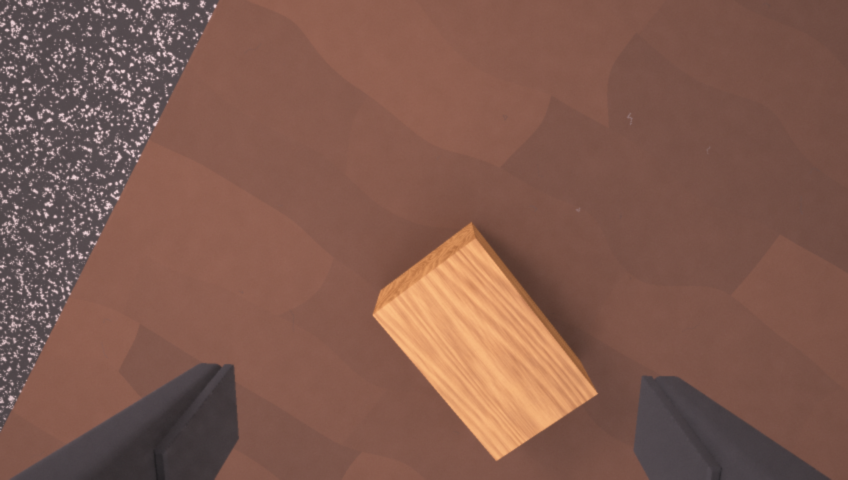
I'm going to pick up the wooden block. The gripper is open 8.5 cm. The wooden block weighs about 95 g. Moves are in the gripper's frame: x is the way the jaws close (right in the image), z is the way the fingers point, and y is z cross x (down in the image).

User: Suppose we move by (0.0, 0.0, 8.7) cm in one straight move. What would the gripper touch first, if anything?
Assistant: Nothing

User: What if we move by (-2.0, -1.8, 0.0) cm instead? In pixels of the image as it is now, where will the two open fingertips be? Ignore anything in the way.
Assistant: (135, 319) and (545, 329)

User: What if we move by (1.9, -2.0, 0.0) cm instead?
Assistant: (324, 317) and (742, 327)
